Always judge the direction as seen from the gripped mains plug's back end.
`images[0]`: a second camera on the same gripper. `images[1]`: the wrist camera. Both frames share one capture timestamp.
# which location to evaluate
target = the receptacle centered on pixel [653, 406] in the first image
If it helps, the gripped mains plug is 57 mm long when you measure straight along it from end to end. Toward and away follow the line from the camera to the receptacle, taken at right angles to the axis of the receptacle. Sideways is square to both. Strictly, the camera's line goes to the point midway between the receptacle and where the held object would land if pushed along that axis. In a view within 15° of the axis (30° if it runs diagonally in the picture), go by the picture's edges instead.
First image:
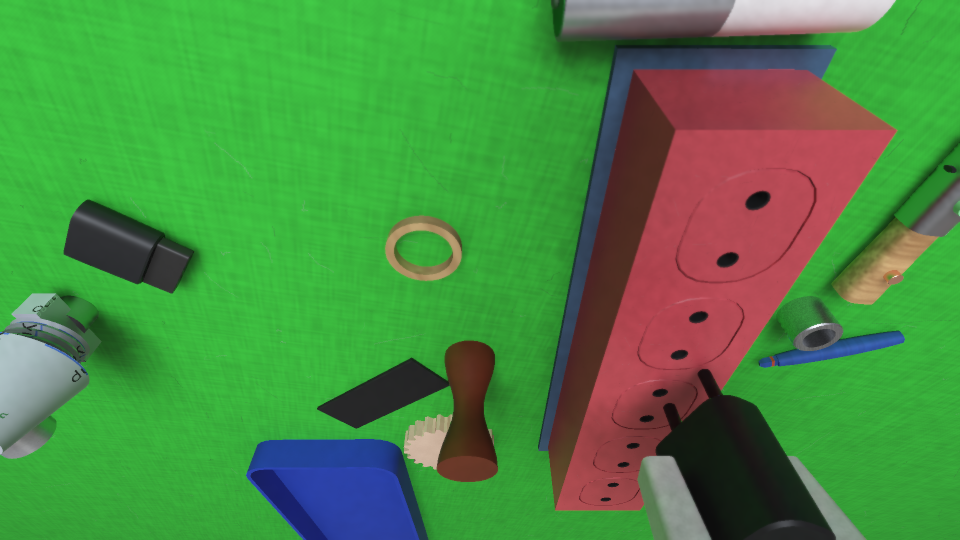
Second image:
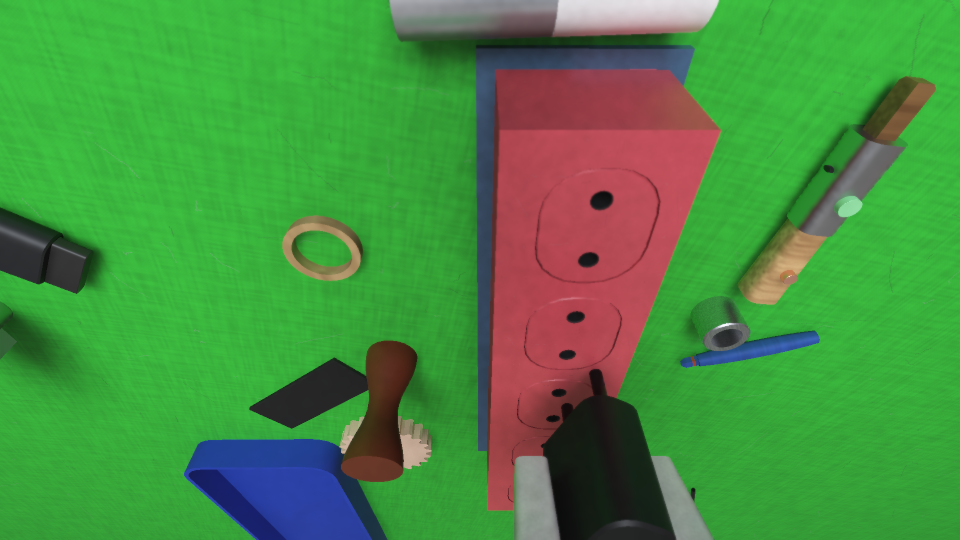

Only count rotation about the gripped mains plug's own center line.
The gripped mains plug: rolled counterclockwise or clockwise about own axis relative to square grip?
clockwise
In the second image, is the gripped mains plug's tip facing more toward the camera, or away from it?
away
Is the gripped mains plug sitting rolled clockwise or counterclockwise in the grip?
clockwise
